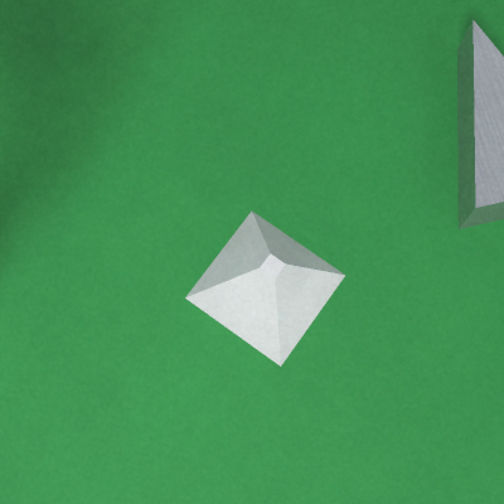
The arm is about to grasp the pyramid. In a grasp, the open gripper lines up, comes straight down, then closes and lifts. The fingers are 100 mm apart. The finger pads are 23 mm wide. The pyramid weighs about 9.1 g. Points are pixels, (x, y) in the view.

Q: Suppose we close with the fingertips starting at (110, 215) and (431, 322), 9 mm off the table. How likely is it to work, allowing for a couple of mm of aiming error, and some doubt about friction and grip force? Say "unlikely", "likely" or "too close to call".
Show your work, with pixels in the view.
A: Way in: clear.
The fingers overlap it by 12 mm from their tips.
They meet a corner or a slope.
That's too steep for friction to hold.
Answer: unlikely
